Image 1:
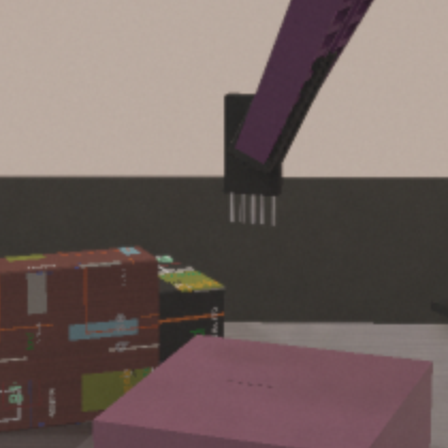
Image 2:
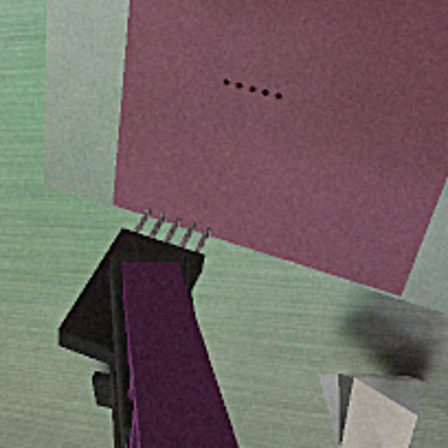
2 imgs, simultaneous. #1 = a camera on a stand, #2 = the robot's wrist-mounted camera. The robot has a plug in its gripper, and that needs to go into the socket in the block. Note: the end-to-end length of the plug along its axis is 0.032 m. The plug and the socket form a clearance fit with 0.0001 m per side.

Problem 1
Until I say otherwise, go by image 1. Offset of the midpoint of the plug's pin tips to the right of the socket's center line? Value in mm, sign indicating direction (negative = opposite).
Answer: 0
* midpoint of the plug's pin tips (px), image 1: [252, 223]
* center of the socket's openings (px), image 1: [250, 383]
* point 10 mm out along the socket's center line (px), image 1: [250, 345]
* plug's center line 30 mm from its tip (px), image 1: [253, 101]
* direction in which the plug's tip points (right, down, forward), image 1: [0.02, 0.98, 0.19]
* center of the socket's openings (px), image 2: [252, 89]
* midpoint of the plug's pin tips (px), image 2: [178, 219]
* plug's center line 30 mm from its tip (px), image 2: [105, 347]
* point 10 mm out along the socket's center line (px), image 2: [236, 117]
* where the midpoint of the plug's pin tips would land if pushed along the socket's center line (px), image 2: [252, 89]
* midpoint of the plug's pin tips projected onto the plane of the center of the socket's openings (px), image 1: [250, 383]
